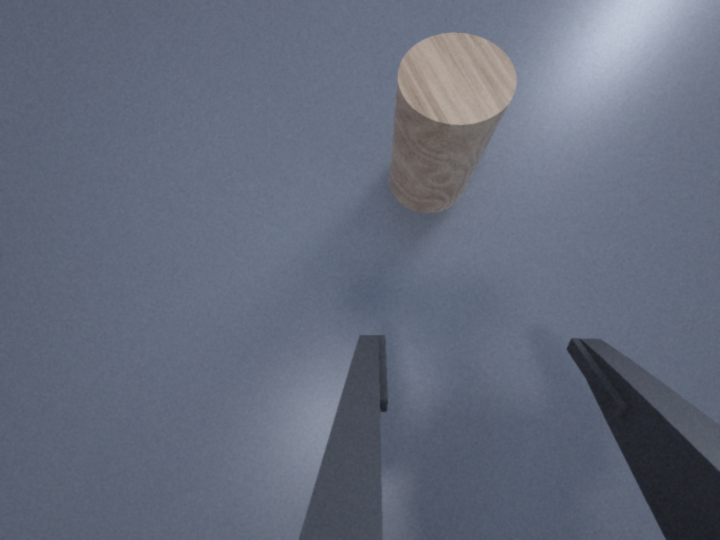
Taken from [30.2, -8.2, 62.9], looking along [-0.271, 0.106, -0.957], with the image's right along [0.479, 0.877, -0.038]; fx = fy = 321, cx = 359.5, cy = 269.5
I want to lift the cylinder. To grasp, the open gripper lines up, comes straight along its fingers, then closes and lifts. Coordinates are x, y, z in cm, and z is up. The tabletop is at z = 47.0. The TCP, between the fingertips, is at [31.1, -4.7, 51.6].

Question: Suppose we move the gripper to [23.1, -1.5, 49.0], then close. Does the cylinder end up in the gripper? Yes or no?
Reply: Yes

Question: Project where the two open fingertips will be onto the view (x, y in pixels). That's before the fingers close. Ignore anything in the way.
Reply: [359, 167] and [482, 167]

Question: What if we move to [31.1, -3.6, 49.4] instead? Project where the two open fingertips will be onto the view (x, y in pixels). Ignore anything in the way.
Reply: [406, 330] and [558, 333]
